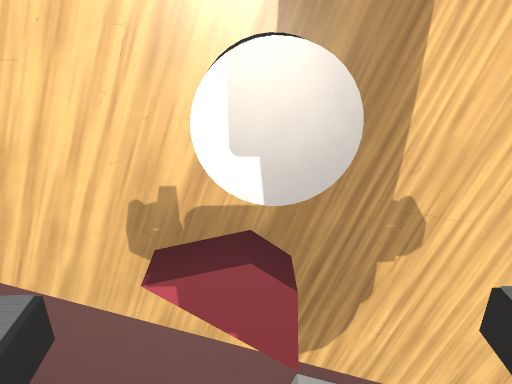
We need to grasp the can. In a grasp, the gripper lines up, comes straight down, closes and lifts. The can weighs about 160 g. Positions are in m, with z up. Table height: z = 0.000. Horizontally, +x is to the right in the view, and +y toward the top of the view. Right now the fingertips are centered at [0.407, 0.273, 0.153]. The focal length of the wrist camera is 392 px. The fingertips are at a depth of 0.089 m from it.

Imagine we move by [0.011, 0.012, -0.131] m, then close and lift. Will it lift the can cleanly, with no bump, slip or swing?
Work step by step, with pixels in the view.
Open fingertips: [181, 120] and [371, 118]
Their height above the table: 0.022 m
Way in: clear.
The fingers overlap it by 0.013 m from their tips.
Width at the pads: 0.084 m
Once gripped, the pads press on it head-on.
Weight: about 160 g
Center of mass: [274, 119], 0.002 m horizontally from the middle of where it's gripped
The pads can hold that.
Answer: Yes
